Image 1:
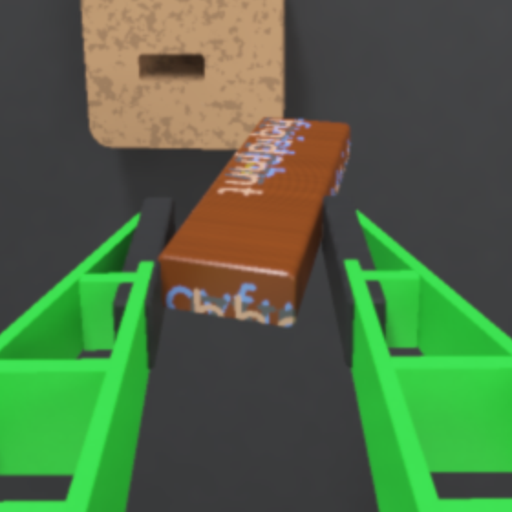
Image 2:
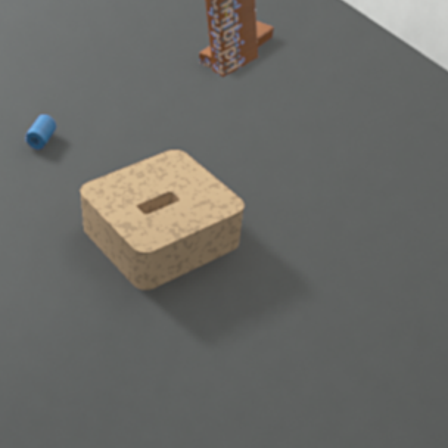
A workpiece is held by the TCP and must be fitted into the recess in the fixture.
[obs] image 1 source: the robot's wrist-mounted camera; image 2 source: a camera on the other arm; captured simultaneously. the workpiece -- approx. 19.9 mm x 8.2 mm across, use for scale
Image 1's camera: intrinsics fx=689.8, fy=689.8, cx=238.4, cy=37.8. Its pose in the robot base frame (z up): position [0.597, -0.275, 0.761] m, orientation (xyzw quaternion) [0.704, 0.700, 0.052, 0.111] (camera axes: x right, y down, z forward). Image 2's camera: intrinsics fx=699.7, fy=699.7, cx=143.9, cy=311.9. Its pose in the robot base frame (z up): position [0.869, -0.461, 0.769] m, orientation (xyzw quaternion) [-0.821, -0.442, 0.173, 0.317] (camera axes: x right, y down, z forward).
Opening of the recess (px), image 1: [171, 67]
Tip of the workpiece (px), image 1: [304, 137]
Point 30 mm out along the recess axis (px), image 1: [151, 98]
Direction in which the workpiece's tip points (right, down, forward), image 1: [0.27, -0.21, 0.94]
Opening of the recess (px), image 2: [158, 202]
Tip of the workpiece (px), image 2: [235, 63]
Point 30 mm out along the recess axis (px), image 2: [159, 149]
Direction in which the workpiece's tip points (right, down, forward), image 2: [0.17, 0.59, 0.79]
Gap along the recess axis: 57.9 mm
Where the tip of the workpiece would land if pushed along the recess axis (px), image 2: [224, 173]
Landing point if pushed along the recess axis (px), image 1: [302, 66]

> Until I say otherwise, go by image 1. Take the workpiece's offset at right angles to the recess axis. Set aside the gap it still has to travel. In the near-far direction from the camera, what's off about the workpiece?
It's too near the camera.

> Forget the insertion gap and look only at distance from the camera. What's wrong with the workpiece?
Too close to the camera.

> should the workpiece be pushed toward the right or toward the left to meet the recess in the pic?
toward the left

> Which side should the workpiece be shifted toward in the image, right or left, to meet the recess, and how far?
Left, 37.9 mm

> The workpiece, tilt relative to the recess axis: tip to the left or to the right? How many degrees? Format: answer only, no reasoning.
11° right

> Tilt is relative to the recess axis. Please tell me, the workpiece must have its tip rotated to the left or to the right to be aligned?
To the left.

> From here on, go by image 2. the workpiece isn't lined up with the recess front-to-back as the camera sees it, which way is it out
back, away from the camera

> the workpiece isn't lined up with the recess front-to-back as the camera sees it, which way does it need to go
forward, toward the camera

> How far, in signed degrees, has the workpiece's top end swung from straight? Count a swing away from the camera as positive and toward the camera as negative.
-6°

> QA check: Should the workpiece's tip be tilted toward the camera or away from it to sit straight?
The tip should be tilted 6° toward the camera.
